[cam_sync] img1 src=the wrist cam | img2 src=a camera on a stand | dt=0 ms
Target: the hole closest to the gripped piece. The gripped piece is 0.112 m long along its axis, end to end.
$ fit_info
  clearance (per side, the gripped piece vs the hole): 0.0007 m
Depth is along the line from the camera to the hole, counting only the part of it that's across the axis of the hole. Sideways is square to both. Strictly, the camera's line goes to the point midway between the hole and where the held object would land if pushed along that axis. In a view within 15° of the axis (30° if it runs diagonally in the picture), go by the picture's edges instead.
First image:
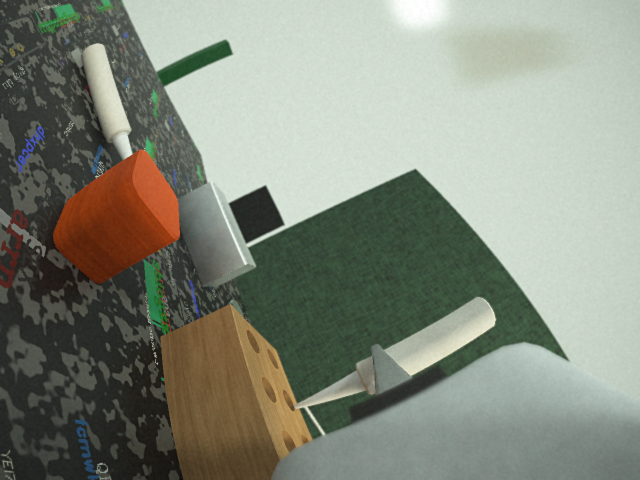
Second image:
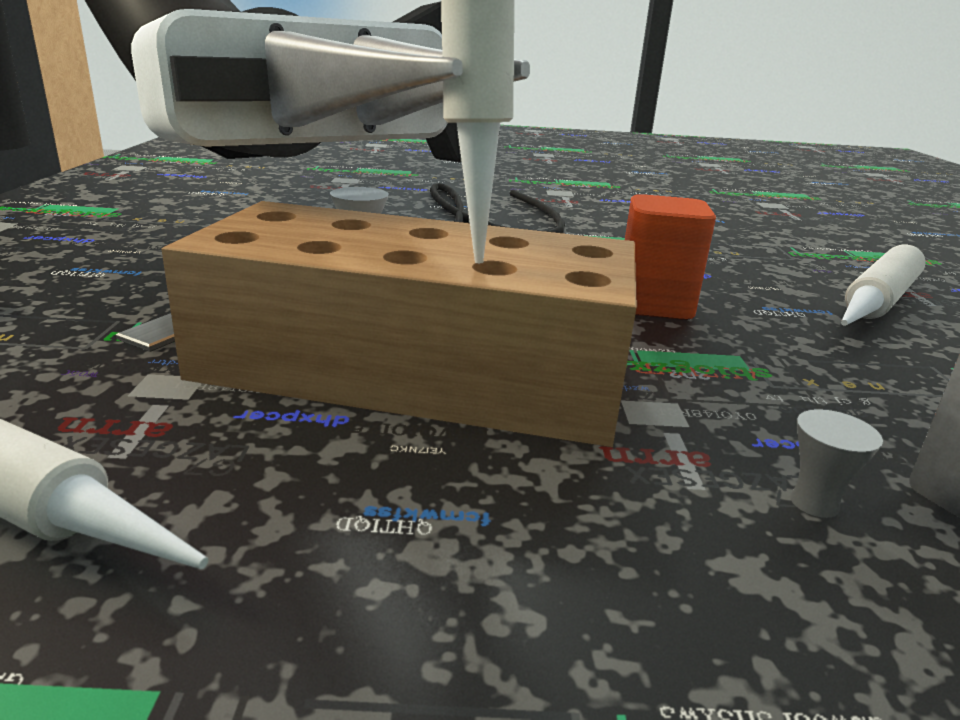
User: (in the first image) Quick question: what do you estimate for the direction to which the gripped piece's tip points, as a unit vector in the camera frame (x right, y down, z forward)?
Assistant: [-0.90, 0.44, 0.01]
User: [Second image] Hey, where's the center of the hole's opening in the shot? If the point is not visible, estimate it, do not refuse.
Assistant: [494, 267]
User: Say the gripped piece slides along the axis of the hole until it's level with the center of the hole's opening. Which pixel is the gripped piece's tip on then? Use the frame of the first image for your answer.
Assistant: [292, 408]
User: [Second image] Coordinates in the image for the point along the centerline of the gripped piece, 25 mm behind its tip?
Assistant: [478, 172]
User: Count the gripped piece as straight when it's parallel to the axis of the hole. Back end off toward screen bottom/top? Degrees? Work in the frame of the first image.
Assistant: Toward screen bottom, 3°
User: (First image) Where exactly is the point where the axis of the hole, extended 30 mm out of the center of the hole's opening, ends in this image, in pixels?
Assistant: [340, 377]
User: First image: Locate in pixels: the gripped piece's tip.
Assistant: [295, 406]
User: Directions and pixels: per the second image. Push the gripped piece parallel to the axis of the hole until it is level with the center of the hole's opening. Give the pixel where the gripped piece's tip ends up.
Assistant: [478, 268]
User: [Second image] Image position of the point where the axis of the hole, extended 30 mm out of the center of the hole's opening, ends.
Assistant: [502, 161]
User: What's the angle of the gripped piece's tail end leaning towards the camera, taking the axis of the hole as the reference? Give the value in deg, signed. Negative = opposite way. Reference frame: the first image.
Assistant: 6
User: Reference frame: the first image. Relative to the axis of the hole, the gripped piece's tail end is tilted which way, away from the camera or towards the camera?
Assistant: towards
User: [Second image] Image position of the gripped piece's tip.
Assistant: [479, 262]
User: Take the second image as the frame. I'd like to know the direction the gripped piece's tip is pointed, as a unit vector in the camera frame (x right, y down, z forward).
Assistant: [0.01, 0.94, 0.34]
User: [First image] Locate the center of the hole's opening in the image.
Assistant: [288, 400]
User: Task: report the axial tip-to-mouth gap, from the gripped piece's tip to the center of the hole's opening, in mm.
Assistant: 1.7
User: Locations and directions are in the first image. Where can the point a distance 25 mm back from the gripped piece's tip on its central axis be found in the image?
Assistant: [338, 390]
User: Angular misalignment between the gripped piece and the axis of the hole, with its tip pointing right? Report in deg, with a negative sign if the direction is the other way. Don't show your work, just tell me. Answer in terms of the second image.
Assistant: 4
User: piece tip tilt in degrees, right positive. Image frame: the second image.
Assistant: 4
